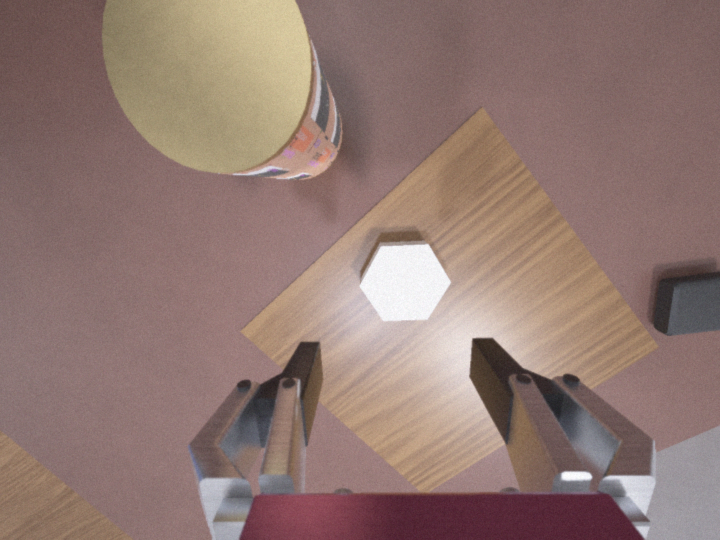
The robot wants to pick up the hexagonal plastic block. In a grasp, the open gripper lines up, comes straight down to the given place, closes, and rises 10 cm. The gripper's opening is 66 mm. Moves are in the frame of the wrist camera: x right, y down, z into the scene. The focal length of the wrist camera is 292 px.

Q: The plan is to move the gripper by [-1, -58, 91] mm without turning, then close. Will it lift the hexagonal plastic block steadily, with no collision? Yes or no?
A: No

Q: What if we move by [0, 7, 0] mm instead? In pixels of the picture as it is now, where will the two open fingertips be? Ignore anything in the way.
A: [321, 377] and [470, 374]

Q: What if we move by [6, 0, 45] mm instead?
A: [340, 338] and [451, 335]
